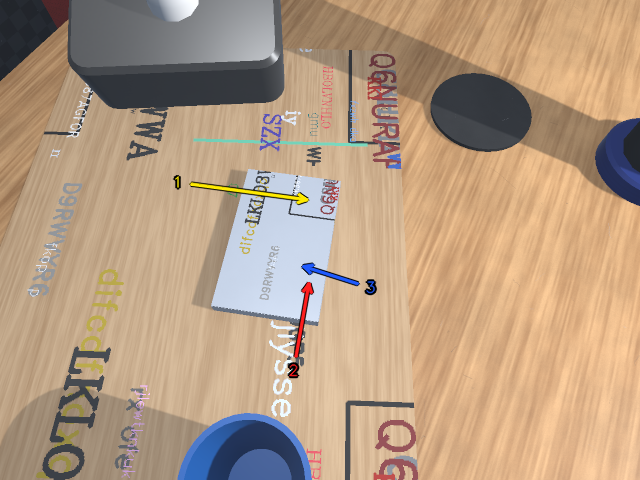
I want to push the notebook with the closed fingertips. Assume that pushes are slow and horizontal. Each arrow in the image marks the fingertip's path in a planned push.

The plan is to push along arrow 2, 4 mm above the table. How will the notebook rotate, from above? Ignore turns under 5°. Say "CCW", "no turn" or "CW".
CCW
